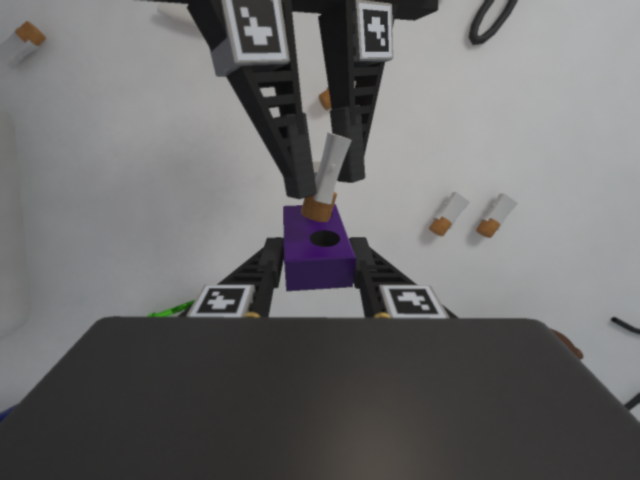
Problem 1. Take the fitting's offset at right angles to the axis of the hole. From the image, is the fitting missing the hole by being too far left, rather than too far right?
Yes
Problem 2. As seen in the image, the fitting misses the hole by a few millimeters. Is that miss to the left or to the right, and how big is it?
To the left, 4.3 mm
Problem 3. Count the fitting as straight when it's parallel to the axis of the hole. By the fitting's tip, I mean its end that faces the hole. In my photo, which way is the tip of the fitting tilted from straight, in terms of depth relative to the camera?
Toward the camera
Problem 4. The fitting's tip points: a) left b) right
a
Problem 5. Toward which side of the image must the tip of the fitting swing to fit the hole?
Right
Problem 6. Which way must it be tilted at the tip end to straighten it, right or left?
right
